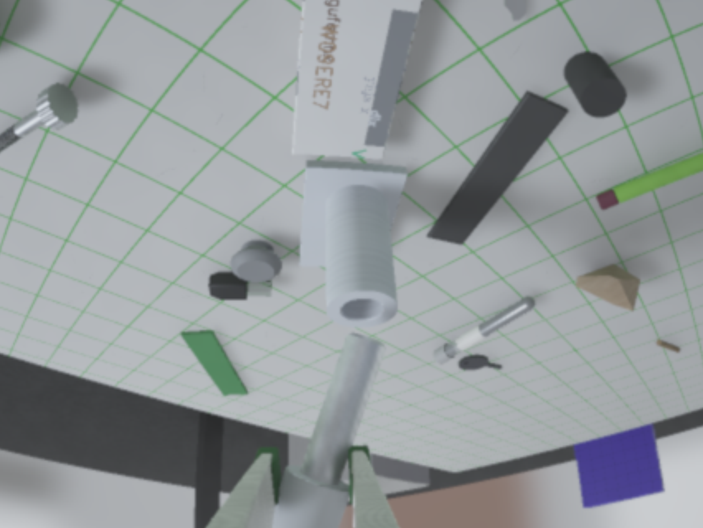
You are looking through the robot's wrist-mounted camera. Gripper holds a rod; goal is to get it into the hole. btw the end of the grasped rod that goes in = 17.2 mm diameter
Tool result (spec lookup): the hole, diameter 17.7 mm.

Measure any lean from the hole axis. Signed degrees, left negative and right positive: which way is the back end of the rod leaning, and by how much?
-21.7°
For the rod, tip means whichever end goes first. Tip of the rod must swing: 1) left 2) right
1
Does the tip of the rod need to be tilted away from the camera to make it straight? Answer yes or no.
yes
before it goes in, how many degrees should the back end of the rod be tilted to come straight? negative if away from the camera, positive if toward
+20.4°
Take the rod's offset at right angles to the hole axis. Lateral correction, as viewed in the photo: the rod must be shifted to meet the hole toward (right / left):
Left
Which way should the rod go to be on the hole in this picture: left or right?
left
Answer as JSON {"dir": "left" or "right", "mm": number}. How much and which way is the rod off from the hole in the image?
{"dir": "right", "mm": 1.5}
